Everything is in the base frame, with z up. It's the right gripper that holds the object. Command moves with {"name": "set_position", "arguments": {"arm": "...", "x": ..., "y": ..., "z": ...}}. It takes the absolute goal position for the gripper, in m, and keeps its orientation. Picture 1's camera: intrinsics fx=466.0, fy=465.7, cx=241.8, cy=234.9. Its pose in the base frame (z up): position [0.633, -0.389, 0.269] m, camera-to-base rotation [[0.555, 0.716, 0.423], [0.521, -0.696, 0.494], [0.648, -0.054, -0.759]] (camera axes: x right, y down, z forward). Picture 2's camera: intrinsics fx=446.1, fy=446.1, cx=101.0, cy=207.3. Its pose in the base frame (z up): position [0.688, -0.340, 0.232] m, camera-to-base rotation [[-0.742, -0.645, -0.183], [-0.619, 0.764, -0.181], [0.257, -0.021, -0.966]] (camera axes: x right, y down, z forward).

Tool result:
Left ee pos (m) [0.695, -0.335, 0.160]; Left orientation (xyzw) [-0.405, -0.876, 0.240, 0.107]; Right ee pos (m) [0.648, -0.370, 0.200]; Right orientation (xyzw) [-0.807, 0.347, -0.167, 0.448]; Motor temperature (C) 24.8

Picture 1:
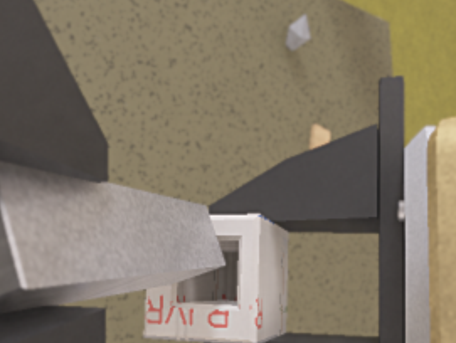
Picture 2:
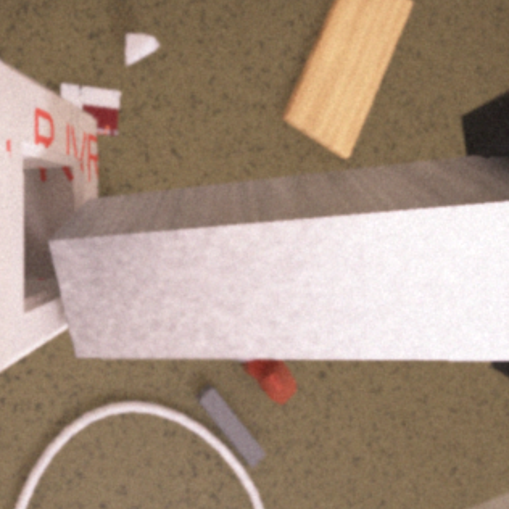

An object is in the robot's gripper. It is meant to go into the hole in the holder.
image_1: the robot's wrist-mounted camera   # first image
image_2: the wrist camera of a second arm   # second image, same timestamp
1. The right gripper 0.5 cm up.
{"name": "set_position", "arguments": {"arm": "right", "x": 0.648, "y": -0.370, "z": 0.205}}
